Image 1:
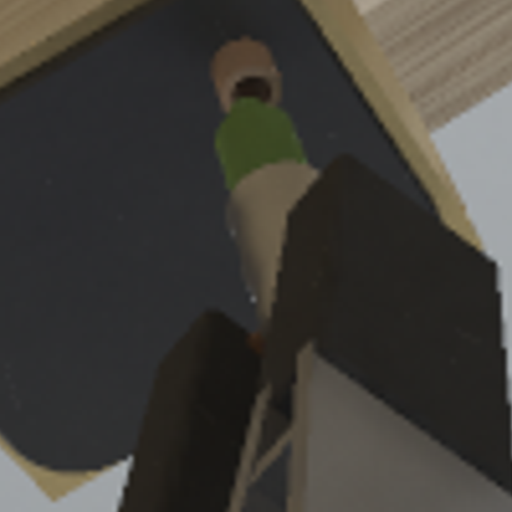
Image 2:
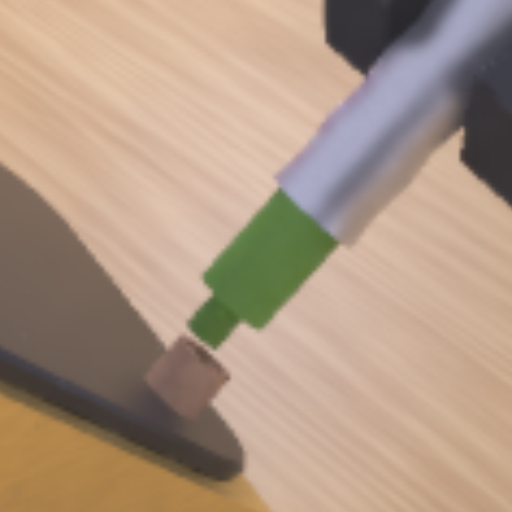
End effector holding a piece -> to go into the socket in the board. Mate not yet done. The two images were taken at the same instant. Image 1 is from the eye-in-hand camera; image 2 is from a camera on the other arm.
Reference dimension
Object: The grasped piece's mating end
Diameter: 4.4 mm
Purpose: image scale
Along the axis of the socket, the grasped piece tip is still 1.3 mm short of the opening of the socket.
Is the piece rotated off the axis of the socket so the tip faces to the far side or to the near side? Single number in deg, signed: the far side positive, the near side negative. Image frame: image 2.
0
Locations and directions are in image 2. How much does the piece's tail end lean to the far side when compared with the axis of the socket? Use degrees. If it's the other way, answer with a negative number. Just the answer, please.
0
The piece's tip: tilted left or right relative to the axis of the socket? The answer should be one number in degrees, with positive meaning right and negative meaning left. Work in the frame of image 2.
0
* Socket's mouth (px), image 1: (251, 93)
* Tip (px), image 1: (246, 112)
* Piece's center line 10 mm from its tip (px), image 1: (264, 164)
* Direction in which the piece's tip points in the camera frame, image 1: [-0.24, -0.43, 0.87]
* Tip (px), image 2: (201, 336)
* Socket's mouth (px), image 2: (205, 356)
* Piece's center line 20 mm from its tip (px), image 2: (327, 196)
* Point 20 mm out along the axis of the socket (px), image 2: (331, 216)
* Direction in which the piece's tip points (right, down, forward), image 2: [-0.65, 0.72, 0.24]
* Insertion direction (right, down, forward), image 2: [-0.65, 0.72, 0.24]
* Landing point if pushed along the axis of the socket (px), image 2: (193, 345)
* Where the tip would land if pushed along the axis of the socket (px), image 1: (244, 106)
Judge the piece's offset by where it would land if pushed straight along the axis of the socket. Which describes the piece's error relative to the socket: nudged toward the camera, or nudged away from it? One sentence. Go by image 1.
It's nudged away from the camera.
